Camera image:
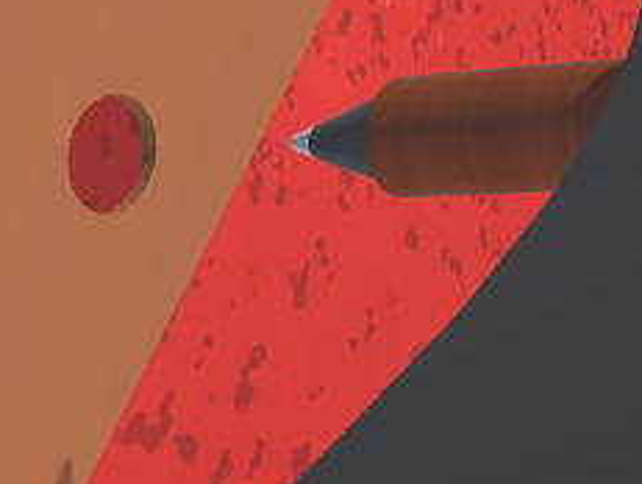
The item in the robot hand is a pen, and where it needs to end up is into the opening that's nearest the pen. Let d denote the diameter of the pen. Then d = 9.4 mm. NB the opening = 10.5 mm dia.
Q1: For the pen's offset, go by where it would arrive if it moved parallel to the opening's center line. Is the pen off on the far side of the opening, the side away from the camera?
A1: No

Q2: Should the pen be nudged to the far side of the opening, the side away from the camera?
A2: Yes

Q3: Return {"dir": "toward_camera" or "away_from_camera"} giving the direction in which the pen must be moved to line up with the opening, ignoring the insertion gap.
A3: {"dir": "away_from_camera"}

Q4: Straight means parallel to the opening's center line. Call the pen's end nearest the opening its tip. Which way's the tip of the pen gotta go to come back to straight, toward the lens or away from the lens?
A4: Toward

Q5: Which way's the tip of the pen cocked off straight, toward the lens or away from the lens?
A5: Away

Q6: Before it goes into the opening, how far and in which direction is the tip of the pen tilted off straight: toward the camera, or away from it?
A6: 5° away from the camera
